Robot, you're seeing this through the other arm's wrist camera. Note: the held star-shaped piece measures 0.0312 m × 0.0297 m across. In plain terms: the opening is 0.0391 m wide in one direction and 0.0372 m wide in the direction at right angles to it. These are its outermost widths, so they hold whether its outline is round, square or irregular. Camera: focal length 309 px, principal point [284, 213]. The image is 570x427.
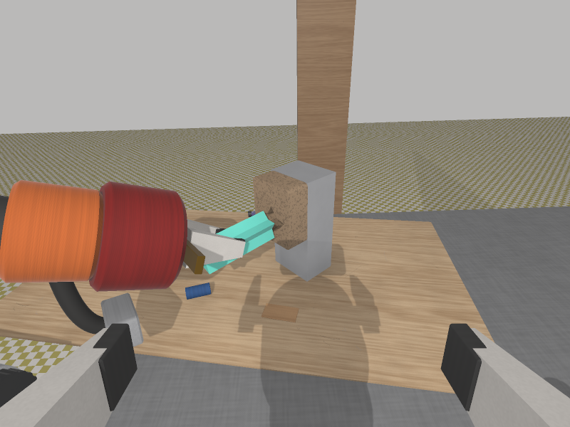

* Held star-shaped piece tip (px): [266, 224]
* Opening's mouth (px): [272, 222]
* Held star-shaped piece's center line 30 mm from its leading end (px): [243, 236]
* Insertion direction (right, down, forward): [0.74, -0.33, 0.59]
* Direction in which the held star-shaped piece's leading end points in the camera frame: [0.74, -0.38, 0.56]
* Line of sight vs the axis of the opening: 57°
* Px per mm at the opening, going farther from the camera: 0.5
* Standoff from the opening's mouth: 6.8 mm
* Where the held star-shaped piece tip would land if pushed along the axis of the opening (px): [271, 222]

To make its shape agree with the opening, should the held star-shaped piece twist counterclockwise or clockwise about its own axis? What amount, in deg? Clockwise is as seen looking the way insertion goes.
Clockwise, 10°

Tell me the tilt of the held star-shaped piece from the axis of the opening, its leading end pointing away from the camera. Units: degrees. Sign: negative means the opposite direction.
-2
